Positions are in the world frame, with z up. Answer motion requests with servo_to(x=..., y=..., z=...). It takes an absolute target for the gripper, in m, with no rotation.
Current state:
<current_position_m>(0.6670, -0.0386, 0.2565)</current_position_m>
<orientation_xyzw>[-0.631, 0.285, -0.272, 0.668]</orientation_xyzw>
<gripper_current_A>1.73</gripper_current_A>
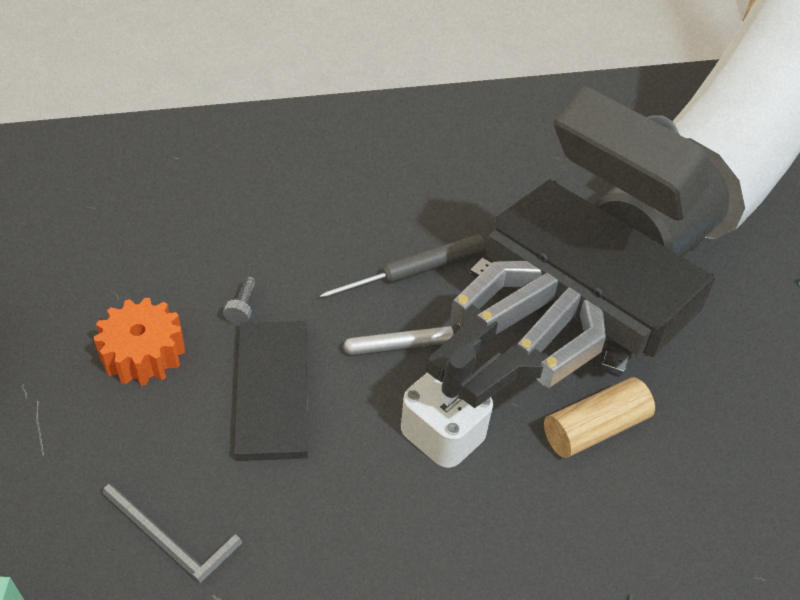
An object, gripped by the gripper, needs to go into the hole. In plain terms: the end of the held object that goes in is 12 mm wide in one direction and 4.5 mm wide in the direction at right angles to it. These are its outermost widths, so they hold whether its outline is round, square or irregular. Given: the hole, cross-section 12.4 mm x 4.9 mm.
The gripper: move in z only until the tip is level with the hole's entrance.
servo_to(x=0.6670, y=-0.0386, z=0.2502)
